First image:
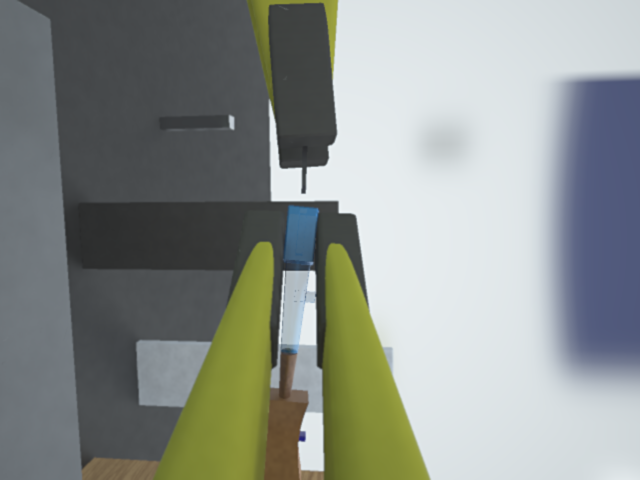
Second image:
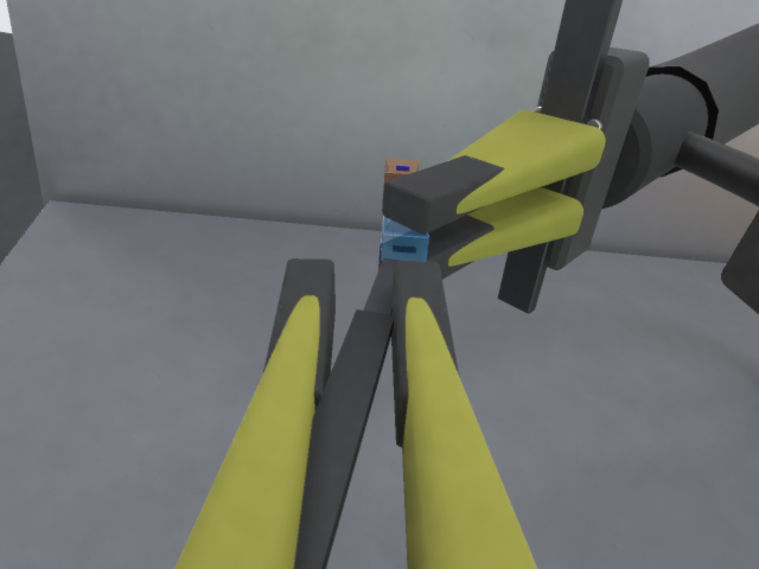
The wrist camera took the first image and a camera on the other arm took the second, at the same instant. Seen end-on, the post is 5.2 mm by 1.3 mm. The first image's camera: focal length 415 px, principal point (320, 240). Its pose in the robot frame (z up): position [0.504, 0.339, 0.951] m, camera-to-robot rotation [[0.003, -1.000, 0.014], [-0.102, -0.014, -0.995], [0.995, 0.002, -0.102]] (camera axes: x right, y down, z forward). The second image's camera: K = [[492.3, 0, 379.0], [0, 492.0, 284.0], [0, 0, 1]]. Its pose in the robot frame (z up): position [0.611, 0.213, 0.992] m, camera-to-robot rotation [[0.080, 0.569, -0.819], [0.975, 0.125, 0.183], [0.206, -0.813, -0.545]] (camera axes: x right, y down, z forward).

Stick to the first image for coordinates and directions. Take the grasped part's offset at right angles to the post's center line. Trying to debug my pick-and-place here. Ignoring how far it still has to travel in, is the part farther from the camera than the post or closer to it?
Closer
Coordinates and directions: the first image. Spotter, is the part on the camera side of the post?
Yes
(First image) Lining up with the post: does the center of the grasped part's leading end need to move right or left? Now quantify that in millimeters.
0.1 mm left
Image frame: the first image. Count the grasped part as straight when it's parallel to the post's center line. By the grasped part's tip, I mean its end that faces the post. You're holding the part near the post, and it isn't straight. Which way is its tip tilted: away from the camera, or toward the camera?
toward
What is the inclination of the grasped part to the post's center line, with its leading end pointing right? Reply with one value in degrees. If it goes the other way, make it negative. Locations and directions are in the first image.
4
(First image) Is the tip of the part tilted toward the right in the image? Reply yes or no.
yes
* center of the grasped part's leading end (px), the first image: (303, 211)
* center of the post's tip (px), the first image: (303, 189)
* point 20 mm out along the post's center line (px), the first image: (301, 267)
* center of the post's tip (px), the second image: (394, 261)
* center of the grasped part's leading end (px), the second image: (404, 249)
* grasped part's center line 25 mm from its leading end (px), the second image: (402, 211)
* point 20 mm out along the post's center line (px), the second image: (407, 223)
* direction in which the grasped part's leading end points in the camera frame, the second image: [-0.03, 0.48, -0.88]
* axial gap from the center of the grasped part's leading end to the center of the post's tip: 6.2 mm
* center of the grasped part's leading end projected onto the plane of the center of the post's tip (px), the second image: (400, 262)
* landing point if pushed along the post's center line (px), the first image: (304, 187)
